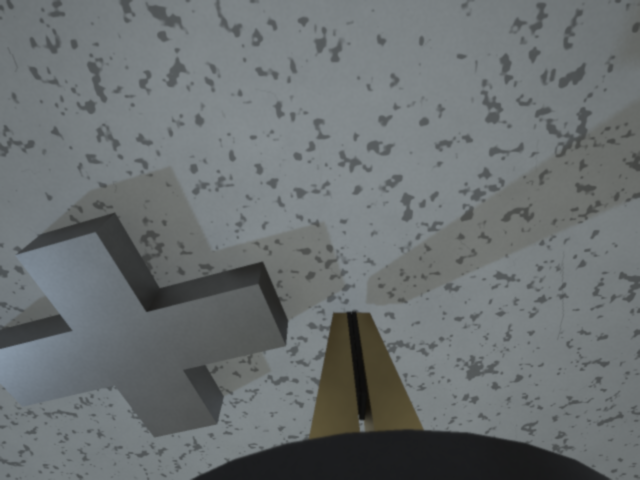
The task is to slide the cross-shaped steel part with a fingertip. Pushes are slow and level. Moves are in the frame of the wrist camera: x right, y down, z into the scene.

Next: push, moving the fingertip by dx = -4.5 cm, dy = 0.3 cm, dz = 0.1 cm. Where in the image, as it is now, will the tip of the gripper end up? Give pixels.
(193, 333)

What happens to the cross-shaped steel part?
It slides along with almost no turn.
